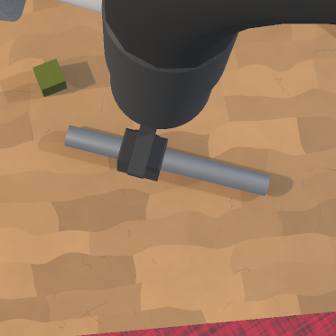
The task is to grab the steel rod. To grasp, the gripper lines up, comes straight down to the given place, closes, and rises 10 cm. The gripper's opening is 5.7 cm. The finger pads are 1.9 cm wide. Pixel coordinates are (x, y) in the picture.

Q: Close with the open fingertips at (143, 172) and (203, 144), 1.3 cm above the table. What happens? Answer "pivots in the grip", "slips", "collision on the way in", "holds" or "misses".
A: slips
